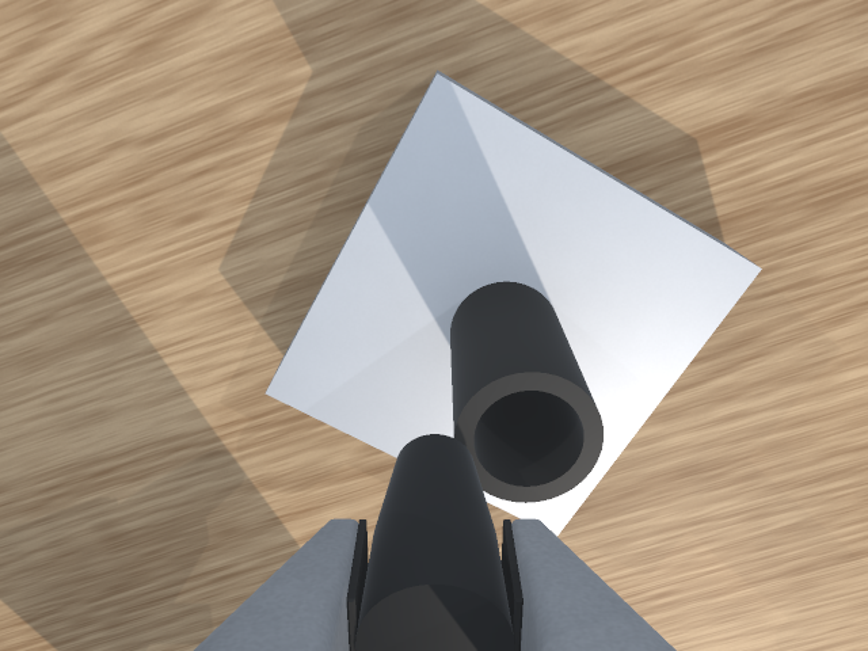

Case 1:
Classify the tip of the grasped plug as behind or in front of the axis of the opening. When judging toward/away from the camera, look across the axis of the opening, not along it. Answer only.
behind

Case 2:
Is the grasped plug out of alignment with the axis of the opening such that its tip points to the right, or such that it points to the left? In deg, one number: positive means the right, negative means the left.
0

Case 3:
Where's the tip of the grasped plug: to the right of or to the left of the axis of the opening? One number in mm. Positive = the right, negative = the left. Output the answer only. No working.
-19

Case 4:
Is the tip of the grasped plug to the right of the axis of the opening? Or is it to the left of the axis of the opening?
left

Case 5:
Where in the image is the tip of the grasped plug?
x=434, y=468

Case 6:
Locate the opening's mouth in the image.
x=528, y=439

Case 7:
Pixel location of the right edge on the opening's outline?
x=584, y=434

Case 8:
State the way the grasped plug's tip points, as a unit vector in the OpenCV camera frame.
[0.00, -0.36, 0.93]

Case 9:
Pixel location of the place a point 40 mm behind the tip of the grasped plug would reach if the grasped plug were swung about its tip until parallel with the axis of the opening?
x=433, y=618

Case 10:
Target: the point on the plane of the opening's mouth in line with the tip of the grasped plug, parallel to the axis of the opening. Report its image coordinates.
x=434, y=462
